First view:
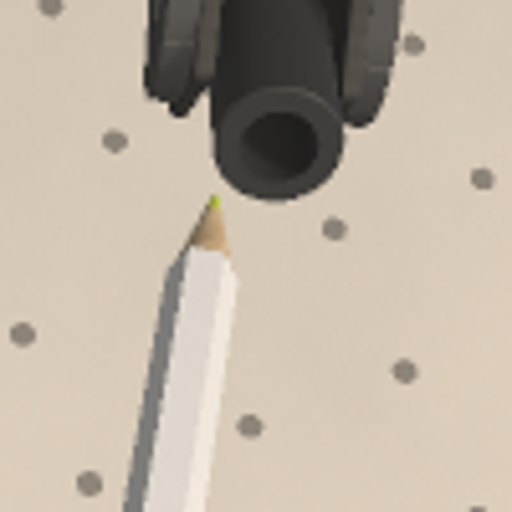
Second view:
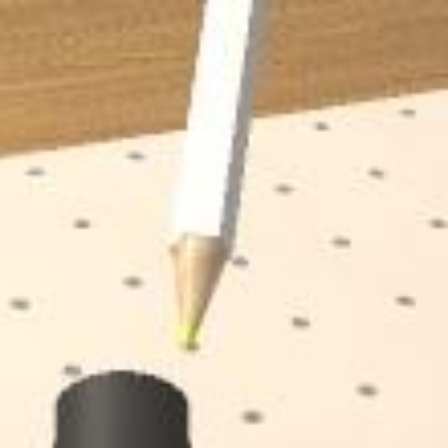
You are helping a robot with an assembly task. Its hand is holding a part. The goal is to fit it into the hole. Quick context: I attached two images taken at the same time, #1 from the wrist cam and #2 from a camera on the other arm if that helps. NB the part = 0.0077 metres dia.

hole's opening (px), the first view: (278, 147)
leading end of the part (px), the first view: (215, 197)
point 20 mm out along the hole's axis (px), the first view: (290, 253)
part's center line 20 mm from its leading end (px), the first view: (196, 309)
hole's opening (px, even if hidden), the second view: (122, 405)
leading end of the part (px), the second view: (186, 349)
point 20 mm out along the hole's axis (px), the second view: (122, 259)
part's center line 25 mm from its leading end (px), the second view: (210, 182)
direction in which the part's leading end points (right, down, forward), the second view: [-0.14, 0.88, -0.46]
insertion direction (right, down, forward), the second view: [0.00, 0.90, -0.43]
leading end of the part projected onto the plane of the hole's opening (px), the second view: (187, 414)
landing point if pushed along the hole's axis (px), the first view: (212, 152)
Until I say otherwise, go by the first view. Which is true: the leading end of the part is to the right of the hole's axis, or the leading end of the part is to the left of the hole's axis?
left
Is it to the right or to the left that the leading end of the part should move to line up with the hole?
right
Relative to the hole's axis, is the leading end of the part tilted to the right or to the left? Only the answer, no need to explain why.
right
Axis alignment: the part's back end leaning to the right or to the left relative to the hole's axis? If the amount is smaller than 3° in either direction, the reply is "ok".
left
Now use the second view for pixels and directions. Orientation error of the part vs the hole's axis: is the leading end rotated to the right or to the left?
left
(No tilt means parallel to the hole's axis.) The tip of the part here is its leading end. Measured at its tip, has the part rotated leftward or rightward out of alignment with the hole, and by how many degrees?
Leftward, 8°
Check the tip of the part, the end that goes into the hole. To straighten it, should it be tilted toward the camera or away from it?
Away from it
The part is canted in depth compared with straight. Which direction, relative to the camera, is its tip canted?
Toward the camera
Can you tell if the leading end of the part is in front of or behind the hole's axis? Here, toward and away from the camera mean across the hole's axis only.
behind
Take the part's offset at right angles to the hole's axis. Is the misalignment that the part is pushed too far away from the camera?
Yes
